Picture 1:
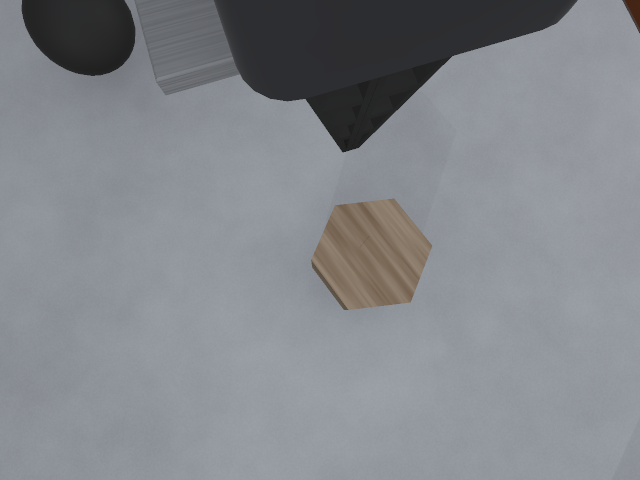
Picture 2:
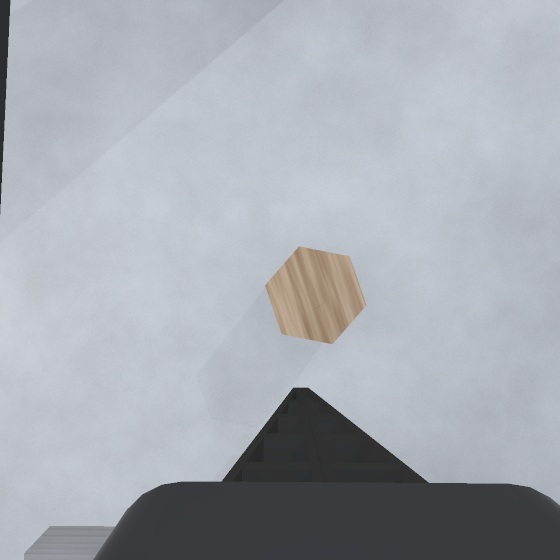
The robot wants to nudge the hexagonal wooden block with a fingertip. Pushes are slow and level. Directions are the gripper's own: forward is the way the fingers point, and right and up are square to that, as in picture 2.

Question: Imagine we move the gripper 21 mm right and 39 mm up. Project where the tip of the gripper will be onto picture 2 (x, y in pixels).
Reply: [342, 314]

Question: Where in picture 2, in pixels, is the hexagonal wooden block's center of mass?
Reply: [312, 293]

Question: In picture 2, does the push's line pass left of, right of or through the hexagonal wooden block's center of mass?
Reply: Right of it

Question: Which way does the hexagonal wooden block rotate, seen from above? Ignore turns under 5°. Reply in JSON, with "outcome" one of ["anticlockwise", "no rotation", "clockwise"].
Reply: {"outcome": "anticlockwise"}
